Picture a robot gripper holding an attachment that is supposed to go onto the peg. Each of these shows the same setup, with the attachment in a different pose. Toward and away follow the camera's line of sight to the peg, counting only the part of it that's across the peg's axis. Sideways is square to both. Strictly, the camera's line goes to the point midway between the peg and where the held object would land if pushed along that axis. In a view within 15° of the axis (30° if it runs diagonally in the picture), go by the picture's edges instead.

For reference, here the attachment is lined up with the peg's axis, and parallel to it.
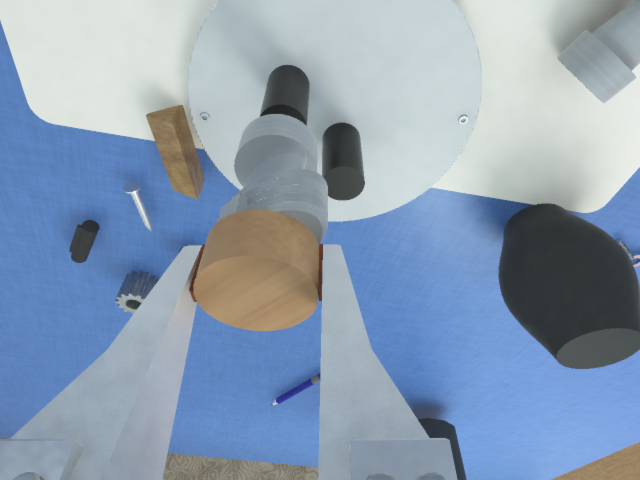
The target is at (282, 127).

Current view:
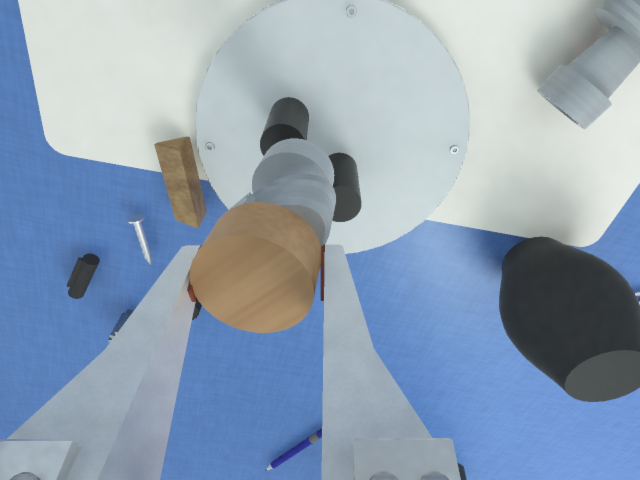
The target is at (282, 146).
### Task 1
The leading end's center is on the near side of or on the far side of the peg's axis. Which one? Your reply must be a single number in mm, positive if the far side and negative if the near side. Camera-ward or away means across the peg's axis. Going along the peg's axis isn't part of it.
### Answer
2
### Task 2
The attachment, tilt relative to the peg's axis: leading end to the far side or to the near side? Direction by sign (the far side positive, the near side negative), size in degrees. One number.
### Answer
0

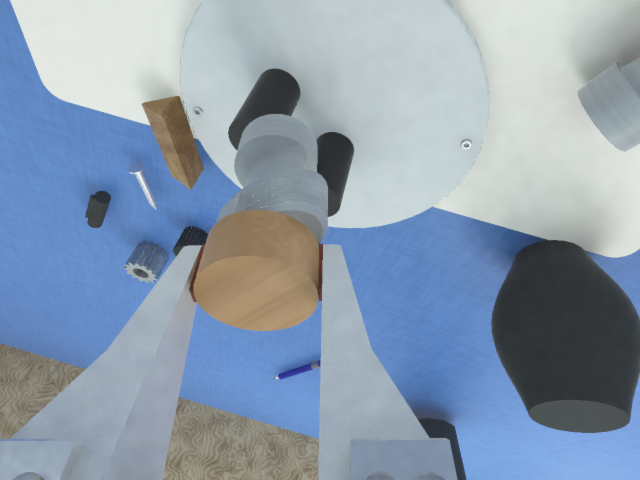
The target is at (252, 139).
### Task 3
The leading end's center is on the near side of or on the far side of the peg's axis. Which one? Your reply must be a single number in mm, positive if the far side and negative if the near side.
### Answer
-6
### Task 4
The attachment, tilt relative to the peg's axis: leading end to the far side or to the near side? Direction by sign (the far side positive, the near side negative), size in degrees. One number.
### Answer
9

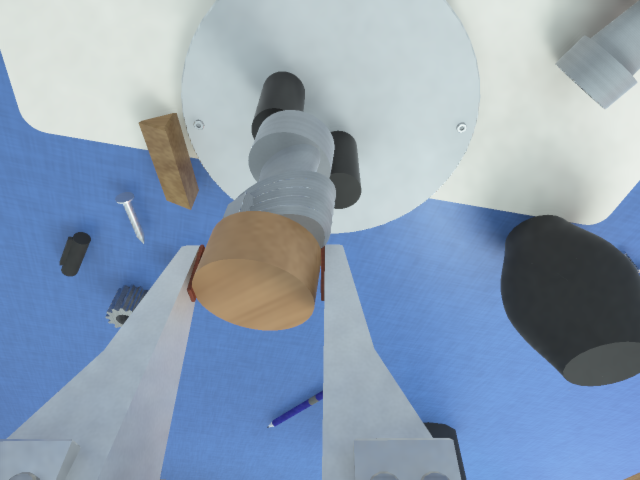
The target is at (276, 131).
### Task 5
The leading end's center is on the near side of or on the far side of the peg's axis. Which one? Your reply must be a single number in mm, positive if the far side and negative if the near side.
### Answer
-2
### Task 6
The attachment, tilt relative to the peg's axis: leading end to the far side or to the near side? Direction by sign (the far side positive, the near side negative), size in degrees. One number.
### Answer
-6

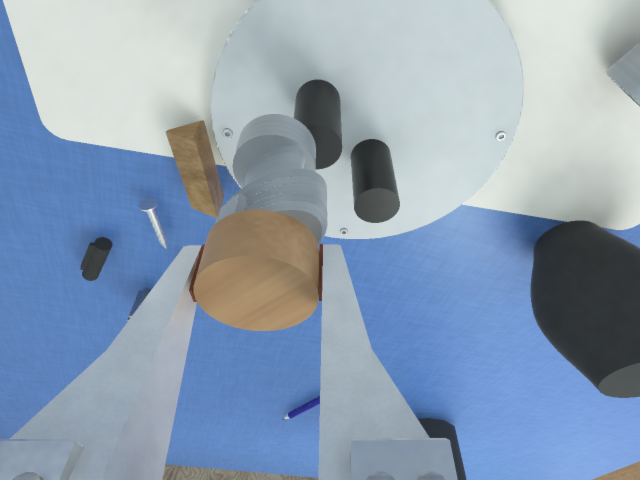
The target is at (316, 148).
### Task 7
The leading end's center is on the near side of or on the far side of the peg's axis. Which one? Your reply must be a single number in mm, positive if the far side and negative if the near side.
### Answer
2
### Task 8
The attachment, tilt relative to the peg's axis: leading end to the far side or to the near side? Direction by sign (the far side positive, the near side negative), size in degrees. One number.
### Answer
0

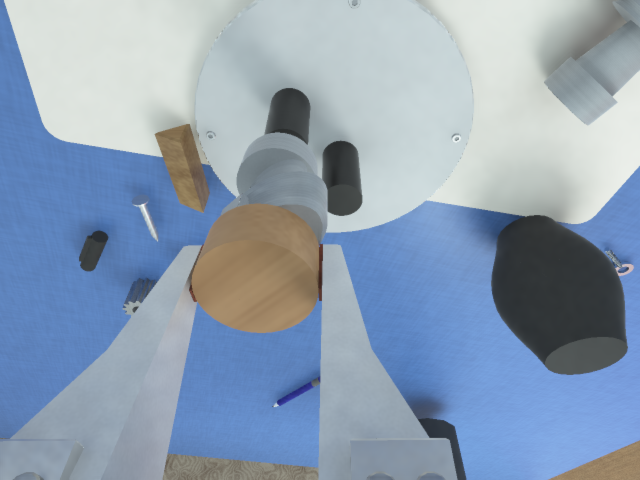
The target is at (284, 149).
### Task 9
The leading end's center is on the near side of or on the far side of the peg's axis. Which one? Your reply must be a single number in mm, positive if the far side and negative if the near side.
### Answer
-4
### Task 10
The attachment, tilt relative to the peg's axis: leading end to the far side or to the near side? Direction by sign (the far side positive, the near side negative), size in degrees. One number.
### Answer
9

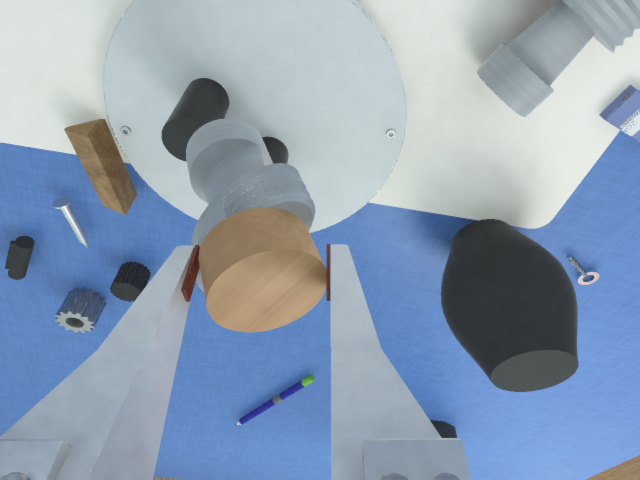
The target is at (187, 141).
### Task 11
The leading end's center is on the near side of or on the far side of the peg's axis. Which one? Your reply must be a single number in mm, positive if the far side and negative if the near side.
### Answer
-9

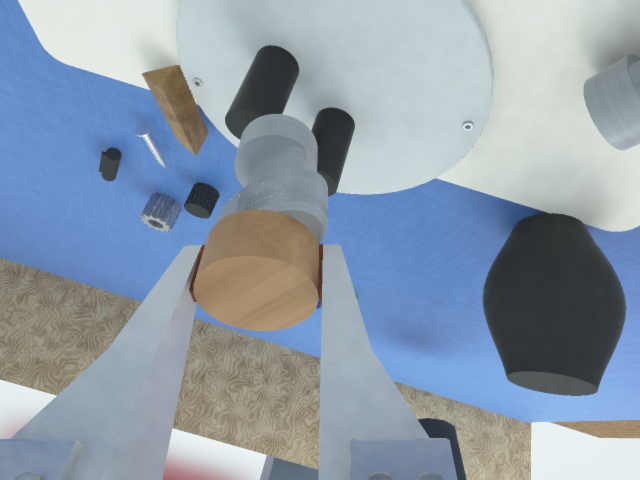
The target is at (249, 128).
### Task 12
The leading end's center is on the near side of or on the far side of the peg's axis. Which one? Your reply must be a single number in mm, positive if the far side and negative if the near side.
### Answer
-7
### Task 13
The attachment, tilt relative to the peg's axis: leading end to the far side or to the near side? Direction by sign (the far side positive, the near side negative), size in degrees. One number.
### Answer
20
